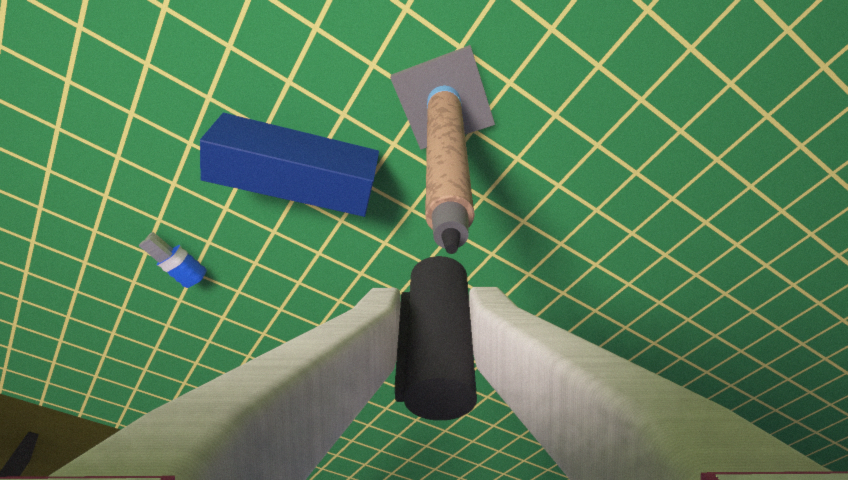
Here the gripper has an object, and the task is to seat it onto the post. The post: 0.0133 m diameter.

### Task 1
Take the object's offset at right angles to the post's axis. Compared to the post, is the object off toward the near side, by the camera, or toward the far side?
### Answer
Toward the far side, 1.2 mm.
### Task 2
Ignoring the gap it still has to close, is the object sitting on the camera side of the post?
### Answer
No
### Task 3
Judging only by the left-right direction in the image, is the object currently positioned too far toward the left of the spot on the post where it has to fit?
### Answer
Yes
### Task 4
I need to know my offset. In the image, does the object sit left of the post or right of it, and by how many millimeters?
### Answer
Left of it, 4.4 mm
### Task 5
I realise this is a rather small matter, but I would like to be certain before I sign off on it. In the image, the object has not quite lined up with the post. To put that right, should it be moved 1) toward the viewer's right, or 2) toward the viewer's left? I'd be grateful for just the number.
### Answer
1
